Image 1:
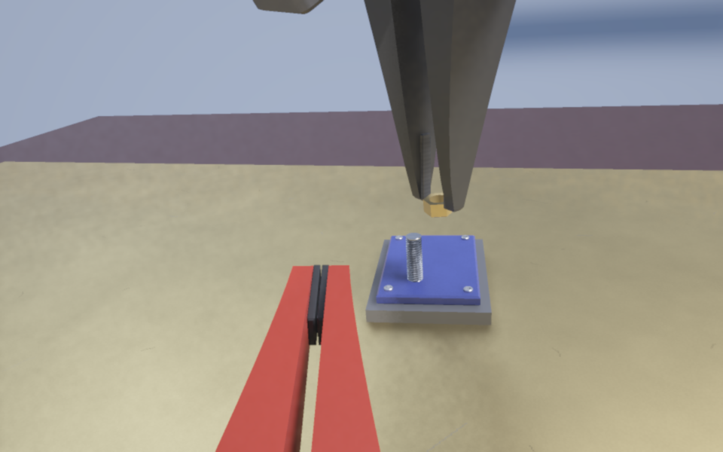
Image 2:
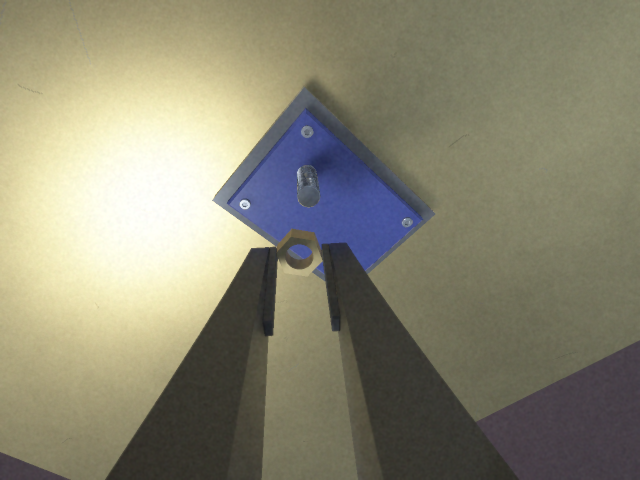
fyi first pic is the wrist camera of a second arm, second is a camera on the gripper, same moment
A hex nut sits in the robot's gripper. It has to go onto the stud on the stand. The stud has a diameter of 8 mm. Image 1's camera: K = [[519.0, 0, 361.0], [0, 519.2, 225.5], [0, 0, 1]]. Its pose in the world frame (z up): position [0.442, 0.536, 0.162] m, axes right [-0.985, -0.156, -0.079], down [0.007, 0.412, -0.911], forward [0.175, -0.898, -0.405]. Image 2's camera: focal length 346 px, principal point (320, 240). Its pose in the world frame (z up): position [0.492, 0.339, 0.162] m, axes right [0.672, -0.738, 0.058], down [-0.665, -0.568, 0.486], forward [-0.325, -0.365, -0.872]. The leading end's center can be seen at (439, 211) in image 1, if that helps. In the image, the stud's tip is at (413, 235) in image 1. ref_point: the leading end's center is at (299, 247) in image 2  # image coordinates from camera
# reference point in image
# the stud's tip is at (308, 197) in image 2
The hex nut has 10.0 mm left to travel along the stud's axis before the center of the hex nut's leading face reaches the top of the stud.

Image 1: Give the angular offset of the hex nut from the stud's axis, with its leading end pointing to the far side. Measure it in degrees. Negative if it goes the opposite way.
4
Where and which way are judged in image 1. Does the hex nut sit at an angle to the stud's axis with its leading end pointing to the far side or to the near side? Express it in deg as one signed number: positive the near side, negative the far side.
-4
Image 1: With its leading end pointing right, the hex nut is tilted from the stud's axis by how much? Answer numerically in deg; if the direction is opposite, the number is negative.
2
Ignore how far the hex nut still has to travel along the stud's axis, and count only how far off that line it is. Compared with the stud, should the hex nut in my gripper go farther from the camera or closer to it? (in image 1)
It should go closer to the camera.
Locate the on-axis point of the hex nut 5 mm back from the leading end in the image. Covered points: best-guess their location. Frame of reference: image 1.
(438, 202)
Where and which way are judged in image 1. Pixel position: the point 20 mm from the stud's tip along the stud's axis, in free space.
(411, 197)
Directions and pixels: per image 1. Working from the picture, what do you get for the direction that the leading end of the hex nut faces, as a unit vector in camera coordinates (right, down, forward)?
[0.13, 0.88, 0.46]
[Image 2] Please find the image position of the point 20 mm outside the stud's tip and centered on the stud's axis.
(310, 223)
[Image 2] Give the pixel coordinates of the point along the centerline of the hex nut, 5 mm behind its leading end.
(299, 254)
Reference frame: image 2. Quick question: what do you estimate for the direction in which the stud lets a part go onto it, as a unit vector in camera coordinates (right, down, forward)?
[-0.06, -0.49, 0.87]
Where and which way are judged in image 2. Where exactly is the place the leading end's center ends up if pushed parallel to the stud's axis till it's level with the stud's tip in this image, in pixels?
(299, 233)
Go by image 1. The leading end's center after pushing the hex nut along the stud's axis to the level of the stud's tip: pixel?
(439, 229)
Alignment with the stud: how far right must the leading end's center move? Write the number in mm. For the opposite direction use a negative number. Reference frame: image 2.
4
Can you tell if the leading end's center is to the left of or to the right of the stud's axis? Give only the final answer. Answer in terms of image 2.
Left
